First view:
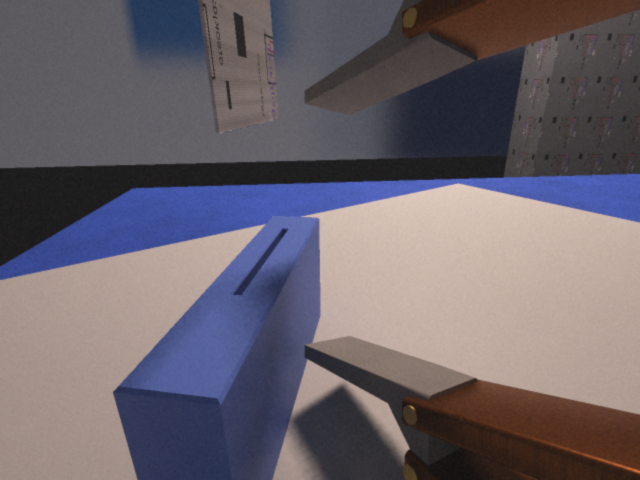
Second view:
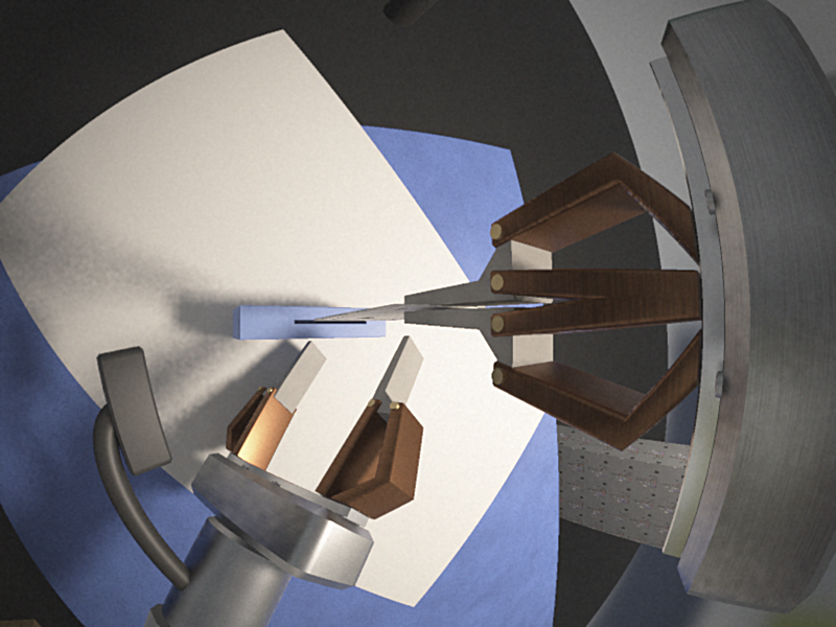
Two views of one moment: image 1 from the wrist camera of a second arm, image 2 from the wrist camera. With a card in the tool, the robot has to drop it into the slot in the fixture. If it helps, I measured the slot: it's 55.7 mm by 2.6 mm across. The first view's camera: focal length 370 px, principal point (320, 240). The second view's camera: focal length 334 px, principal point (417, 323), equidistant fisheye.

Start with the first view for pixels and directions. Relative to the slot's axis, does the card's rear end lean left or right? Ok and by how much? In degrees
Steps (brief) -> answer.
Tip at (254, 125)
30 mm back along its center line: (243, 13)
If it were straight, that would be at (245, 13)
The difference has a component of 2.6 px left
At about 3.64 px/mm, that's 2.6 / 3.64 = 0.7 mm
Its rear end leans asin(0.7 / 30) = 1° that way, so its tip points right
Answer: Left, 1 degree
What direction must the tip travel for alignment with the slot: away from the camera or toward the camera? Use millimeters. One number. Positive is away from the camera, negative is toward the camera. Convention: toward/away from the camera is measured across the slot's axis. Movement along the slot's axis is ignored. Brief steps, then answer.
The first view: tip at (254, 125), slot at (265, 255)
The second view: tip at (356, 319), slot at (331, 321)
Let g be the gap along the axis, d the offset away from the first view's camera, and s the offset to the right in the first view
s ≈ -0.5 mm
In the first view it looks 40.4 mm out along the axis: 0.92 g + 0.4 d = 40.4
In the second view it looks 15.0 mm out along the axis: 0.36 g + 0.9 d + 0.24 s = 15.0
Solving: g = 44.3 mm, d = -0.9 mm
Answer: 0.9
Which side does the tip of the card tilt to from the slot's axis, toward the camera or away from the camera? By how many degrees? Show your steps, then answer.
If it were straight, the card would be seen about 86° from end-on
It's seen about 86° from end-on
Its rear end leans 86 - 86 = 0°
Answer: 0 degrees
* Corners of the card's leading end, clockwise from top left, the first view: (218, 133), (275, 119), (277, 119), (221, 133)
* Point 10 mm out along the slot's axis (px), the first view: (263, 228)
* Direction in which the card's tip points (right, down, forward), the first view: [0.04, 0.93, 0.36]
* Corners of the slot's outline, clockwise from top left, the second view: (294, 319), (366, 320), (366, 323), (294, 323)
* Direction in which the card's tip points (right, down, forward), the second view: [-0.59, 0.05, 0.81]
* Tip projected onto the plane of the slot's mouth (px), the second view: (330, 321)
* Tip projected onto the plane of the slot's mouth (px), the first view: (264, 256)
